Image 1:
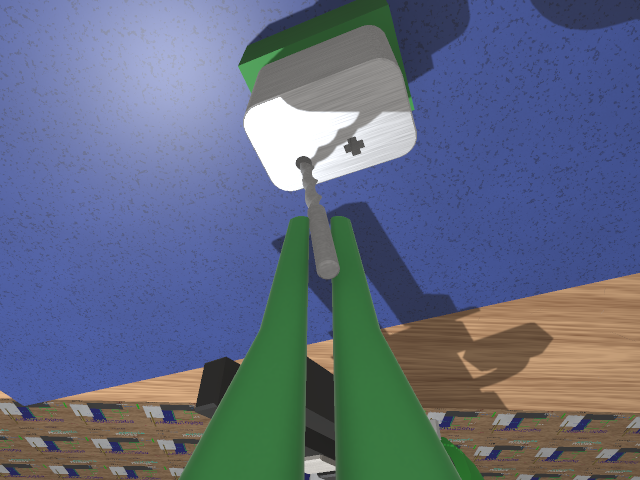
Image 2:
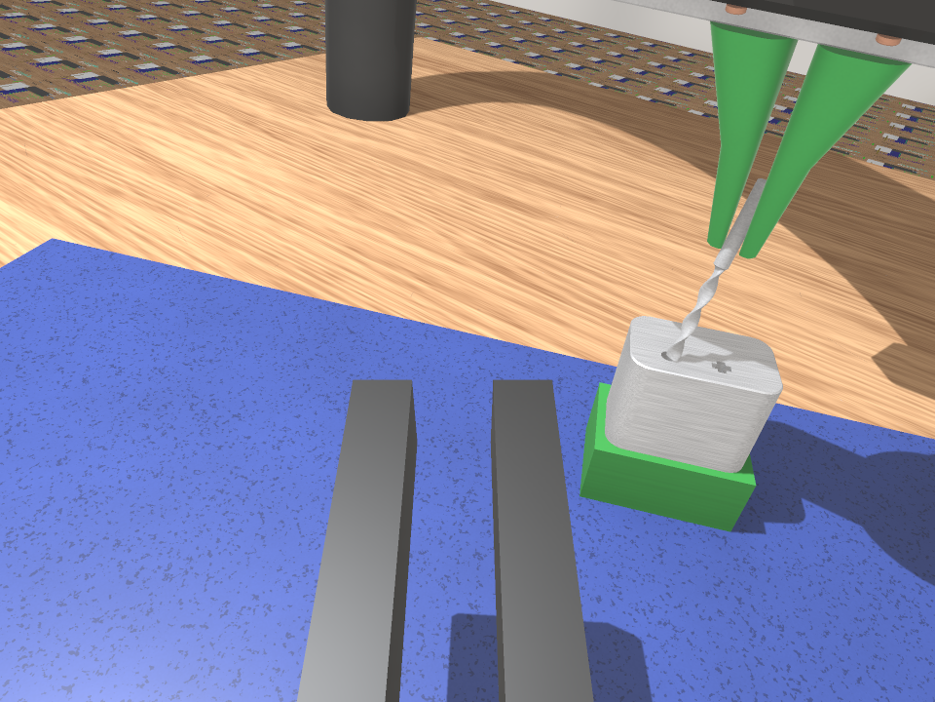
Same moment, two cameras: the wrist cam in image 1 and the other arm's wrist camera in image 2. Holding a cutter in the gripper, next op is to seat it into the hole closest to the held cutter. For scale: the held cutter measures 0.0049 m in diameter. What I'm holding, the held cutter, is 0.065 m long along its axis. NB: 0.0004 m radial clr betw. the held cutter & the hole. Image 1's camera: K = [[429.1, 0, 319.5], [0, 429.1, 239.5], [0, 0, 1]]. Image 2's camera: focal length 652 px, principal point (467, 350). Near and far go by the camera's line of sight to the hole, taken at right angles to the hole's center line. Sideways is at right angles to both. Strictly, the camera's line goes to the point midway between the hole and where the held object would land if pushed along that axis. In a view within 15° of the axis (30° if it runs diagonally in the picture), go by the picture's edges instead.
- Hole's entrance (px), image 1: (303, 163)
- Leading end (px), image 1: (306, 166)
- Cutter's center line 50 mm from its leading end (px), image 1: (321, 237)
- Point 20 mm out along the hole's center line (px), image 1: (301, 196)
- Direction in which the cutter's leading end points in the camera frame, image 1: [-0.10, -0.49, 0.87]
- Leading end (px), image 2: (671, 357)
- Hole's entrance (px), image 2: (669, 356)
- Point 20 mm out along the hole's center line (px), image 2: (686, 308)
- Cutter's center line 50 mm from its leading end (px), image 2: (742, 226)
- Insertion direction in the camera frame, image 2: [-0.11, 0.80, 0.60]
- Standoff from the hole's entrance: 0.4 mm
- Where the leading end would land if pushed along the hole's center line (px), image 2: (671, 358)
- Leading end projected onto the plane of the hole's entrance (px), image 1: (306, 165)
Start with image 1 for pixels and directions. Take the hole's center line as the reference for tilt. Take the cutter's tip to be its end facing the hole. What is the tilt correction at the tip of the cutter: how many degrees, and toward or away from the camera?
10° toward the camera
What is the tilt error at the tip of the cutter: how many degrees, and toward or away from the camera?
10° away from the camera
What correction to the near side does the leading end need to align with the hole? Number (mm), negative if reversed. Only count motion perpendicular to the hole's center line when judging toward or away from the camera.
0.8
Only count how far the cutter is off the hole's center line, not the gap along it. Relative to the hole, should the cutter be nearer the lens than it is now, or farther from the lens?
Nearer
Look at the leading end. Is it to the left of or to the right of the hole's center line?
Right
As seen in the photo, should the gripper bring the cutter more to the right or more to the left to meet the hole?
It should bring it more to the left.
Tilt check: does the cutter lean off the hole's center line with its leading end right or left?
Left
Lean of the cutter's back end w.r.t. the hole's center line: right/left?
Right
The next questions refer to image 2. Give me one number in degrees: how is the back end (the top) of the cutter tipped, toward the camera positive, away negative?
-9°
